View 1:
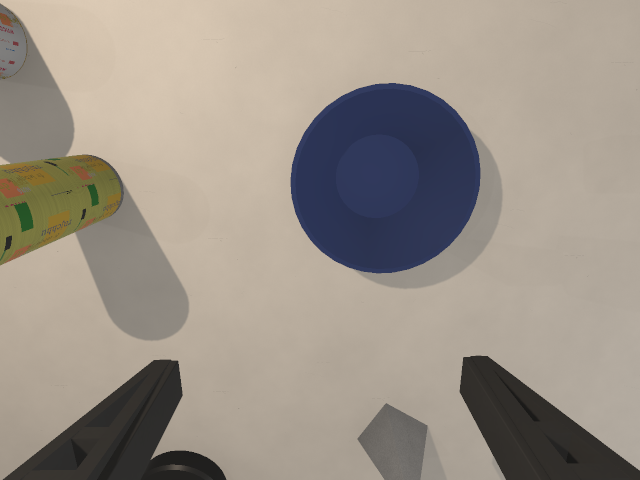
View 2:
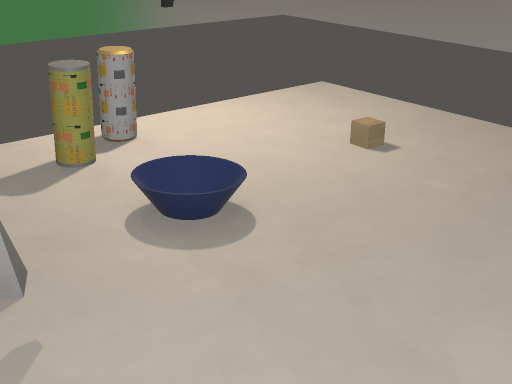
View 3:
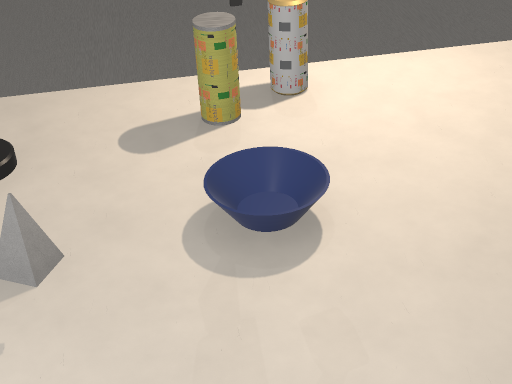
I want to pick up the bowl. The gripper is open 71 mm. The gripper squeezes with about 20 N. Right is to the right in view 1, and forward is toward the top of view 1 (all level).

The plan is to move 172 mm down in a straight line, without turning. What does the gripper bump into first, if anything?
Nothing
